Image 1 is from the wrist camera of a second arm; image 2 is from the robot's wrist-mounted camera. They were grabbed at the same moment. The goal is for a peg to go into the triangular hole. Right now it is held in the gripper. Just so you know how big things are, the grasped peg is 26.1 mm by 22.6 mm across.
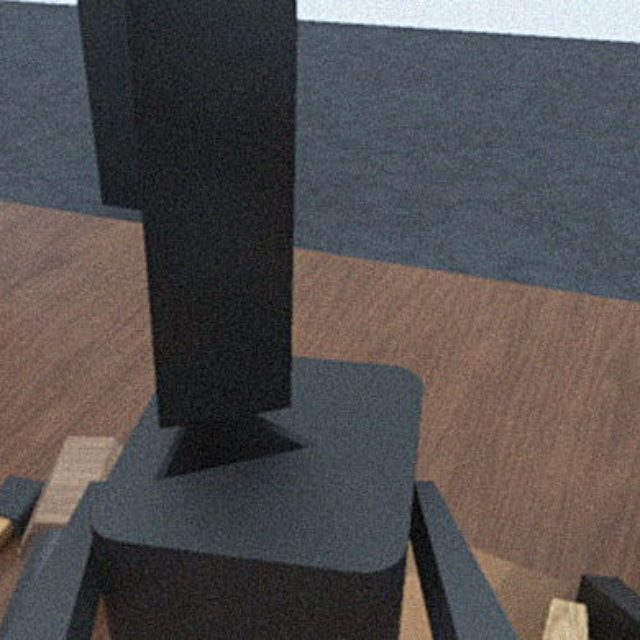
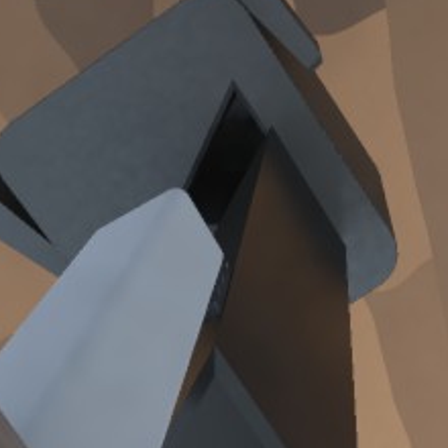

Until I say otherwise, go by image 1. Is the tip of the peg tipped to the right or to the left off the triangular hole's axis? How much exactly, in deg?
Left, 1°
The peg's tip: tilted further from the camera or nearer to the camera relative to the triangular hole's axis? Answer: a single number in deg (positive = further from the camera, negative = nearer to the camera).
-1
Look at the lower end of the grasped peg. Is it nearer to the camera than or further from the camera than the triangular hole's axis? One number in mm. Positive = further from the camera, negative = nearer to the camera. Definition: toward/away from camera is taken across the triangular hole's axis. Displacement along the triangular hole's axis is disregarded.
7.4
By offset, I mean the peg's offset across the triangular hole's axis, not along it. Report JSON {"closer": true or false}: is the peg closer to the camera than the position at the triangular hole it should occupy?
{"closer": false}
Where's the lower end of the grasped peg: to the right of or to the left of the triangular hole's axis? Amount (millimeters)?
Left, 1.0 mm
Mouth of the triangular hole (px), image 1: (224, 435)
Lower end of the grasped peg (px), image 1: (217, 401)
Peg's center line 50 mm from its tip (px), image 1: (208, 154)
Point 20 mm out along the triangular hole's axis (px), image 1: (219, 346)
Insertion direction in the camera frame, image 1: [0.02, 0.83, 0.56]
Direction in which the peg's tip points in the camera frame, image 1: [0.00, 0.84, 0.55]
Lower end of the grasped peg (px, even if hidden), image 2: (274, 205)
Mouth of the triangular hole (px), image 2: (241, 180)
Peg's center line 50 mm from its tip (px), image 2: (259, 290)
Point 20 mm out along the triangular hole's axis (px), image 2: (233, 204)
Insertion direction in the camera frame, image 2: [0.00, -0.36, 0.93]
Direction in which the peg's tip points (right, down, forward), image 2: [0.00, -0.38, 0.93]
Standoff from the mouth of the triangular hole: 2.9 mm
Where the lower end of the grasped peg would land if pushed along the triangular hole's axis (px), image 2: (275, 202)
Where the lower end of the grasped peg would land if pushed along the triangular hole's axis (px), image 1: (217, 413)
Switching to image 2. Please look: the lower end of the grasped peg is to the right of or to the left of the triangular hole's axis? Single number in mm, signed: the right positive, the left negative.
6.2
